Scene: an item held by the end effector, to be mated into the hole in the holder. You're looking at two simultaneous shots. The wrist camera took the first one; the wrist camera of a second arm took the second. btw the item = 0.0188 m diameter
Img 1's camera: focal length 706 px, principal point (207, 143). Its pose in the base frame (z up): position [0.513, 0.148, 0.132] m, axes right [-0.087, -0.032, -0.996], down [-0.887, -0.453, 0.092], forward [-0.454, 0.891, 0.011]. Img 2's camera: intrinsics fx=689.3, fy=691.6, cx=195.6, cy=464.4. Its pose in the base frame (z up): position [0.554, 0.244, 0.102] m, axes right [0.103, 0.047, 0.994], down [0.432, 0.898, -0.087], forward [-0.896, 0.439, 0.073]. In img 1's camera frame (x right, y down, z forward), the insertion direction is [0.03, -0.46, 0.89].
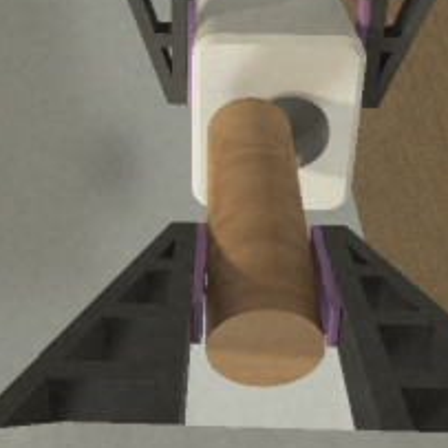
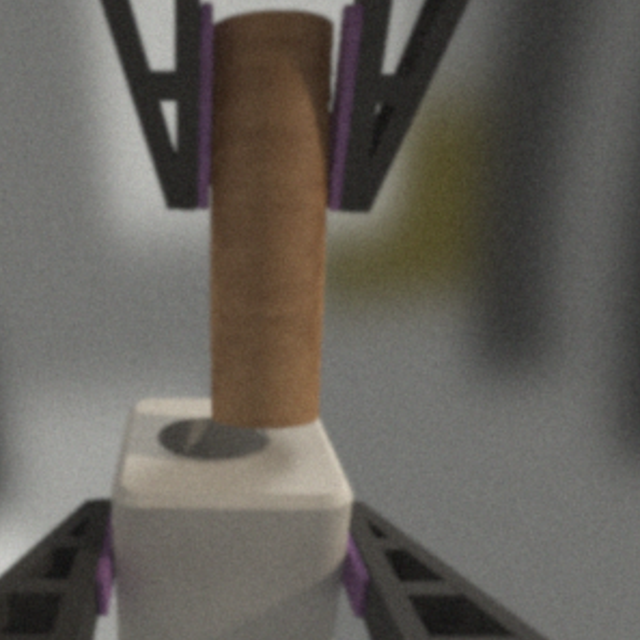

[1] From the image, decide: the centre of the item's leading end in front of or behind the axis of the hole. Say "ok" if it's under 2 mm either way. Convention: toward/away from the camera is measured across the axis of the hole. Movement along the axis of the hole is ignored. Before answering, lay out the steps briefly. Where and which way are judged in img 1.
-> Img 1: leading end at (248, 133), hole at (289, 134)
Img 2: leading end at (264, 415), hole at (209, 436)
Let g be the gap along the axis, d the offset away from img 1's camera, and s the offset to the right in img 1
s ≈ -9.1 mm
In img 1 it looks -1.8 mm out along the axis: 0.45 g + 0.89 d + 0.05 s = -1.8
In img 2 it looks 3.9 mm out along the axis: 0.92 g + 0.39 d - 0.07 s = 3.9
Solving: g = 5.3 mm, d = -4.2 mm
Answer: in front

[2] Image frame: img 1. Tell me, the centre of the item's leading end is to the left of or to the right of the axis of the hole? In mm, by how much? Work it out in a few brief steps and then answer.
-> Leading end at (248, 133), hole at (289, 134)
Gap along the axis ≈ 5.3 mm
Pushed straight in, it lands at (248, 122)
Its miss has a component of 39.2 px to the left
Scale that way ≈ 4.33 px/mm
Offset = 39.2 / 4.33 = 9.1 mm
Answer: 9.1 mm left

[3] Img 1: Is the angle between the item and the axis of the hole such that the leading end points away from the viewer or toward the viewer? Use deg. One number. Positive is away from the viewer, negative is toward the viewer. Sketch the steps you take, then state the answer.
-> If it were straight, the item would be seen about 26° from end-on
It's seen about 35° from end-on
Its tail end leans 35 - 26 = 9° away from the viewer, so its leading end points toward the viewer
Answer: -9

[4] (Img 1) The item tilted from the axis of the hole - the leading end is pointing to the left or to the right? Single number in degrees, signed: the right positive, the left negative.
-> 0
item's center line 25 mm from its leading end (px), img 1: (254, 206)
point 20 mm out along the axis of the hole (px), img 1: (296, 177)
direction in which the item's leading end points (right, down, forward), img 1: [0.00, -0.58, 0.81]
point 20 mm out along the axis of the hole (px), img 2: (211, 328)
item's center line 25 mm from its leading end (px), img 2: (266, 267)
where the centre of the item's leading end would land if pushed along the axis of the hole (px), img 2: (262, 443)

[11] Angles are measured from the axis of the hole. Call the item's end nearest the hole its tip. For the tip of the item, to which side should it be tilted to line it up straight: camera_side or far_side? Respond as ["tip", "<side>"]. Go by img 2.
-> ["tip", "far_side"]

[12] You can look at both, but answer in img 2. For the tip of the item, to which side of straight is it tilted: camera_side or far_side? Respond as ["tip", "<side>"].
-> ["tip", "camera_side"]
